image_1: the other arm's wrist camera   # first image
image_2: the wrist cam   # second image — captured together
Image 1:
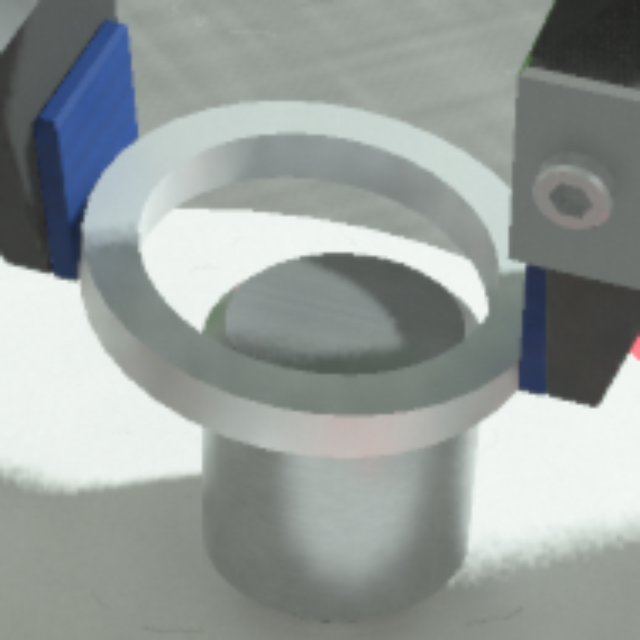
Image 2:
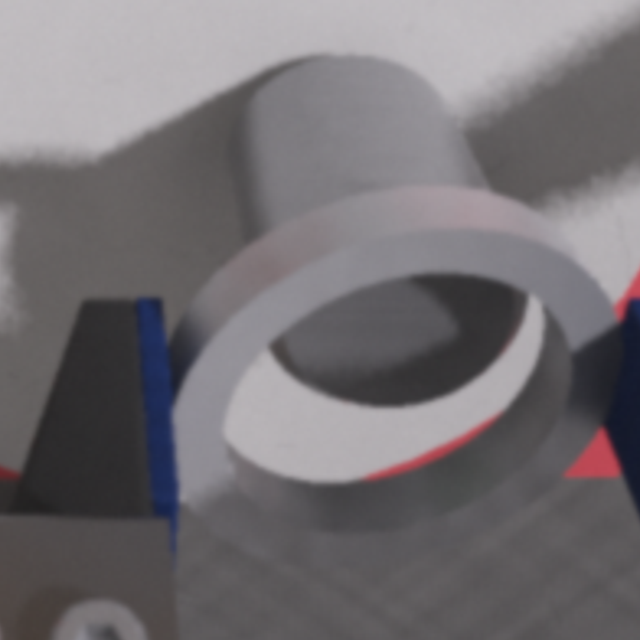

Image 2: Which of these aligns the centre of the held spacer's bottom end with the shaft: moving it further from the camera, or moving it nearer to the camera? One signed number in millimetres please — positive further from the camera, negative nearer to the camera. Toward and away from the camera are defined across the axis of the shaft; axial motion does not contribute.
0
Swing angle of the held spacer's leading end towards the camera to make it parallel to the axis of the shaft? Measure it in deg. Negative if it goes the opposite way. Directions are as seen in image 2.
-6
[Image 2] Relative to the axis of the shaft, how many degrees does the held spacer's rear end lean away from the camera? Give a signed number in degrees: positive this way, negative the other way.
6
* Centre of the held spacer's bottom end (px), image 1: (312, 292)
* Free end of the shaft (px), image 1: (345, 321)
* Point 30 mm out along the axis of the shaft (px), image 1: (359, 10)
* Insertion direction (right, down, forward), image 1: [-0.05, 0.77, 0.63]
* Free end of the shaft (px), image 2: (399, 320)
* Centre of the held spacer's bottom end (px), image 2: (377, 360)
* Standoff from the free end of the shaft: 3 mm
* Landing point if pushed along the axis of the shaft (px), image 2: (369, 332)
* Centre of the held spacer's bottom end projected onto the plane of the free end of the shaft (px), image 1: (311, 323)
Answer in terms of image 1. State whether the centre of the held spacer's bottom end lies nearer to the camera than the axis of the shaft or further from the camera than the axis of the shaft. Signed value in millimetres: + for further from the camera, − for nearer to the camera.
0
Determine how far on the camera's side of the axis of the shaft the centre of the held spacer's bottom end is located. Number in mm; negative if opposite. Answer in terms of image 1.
0
